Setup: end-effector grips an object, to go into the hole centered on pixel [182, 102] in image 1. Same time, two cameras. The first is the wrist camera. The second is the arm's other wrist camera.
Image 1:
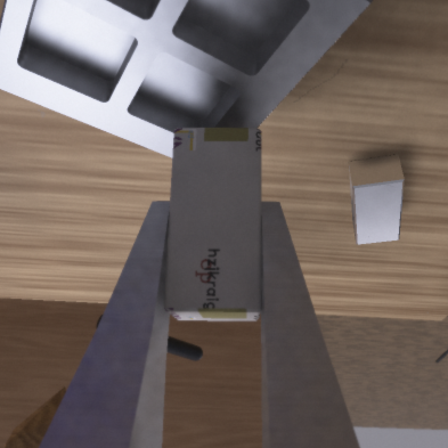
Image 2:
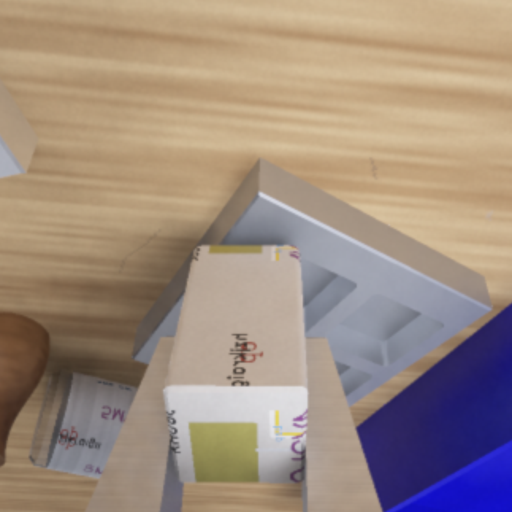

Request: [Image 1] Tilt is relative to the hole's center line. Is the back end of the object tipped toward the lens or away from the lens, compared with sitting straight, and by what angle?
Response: Away from the lens, 16.9°
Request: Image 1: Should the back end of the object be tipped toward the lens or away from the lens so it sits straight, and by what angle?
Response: Toward the lens, 16.9°
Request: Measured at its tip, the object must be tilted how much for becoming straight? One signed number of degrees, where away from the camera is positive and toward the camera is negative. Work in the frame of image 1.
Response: +16.9°
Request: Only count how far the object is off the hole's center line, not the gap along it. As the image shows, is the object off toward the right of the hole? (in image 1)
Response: Yes
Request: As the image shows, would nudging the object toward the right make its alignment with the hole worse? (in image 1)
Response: Yes
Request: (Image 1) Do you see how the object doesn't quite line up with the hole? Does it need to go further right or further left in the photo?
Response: It needs to go further left.
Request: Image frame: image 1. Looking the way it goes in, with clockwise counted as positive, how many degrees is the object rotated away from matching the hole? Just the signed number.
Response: -32.4
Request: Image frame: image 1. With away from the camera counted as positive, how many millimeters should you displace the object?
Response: -8.2 mm
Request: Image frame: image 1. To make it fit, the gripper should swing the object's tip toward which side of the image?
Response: Right
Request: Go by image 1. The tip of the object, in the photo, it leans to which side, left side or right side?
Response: left
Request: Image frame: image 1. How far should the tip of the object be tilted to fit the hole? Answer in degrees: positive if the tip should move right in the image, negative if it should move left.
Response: +1.9°
